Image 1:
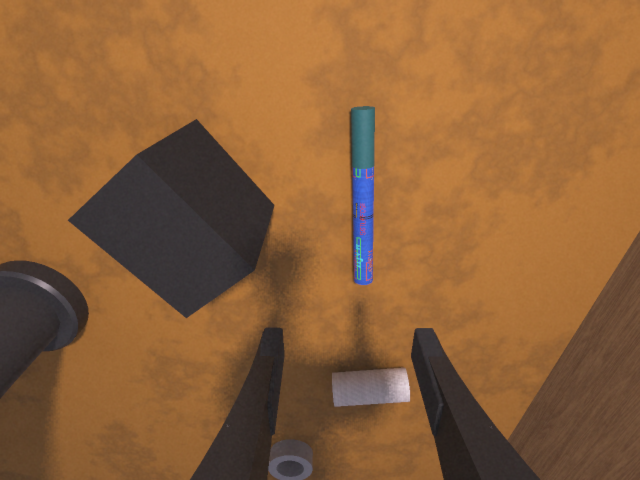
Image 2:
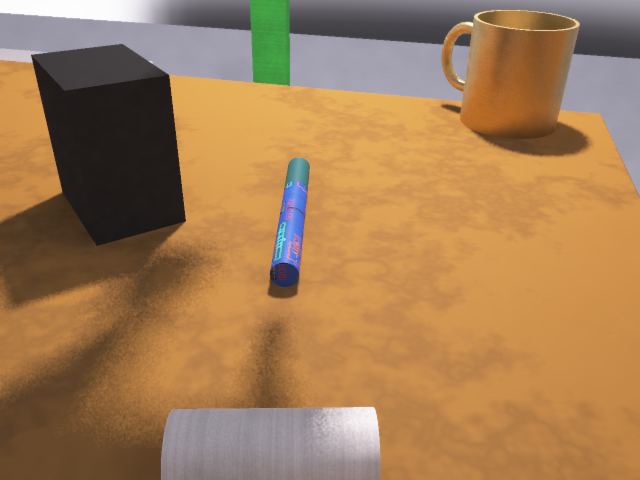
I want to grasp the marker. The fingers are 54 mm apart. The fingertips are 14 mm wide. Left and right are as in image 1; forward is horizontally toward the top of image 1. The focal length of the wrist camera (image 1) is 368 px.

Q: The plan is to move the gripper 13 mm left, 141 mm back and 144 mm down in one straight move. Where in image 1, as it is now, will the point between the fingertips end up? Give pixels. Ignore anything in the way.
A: (319, 344)

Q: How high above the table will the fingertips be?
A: 10 mm

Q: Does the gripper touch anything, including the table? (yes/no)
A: no

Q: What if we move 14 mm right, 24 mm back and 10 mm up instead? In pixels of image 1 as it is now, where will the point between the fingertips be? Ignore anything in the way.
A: (380, 402)

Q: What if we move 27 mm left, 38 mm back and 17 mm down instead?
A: (290, 373)

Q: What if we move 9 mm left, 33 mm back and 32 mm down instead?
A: (325, 345)

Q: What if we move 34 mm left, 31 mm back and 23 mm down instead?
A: (277, 354)

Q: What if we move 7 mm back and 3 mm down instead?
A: (346, 349)

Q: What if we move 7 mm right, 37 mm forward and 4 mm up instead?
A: (370, 275)

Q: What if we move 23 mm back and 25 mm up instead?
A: (349, 433)

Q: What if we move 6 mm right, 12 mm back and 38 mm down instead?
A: (354, 308)
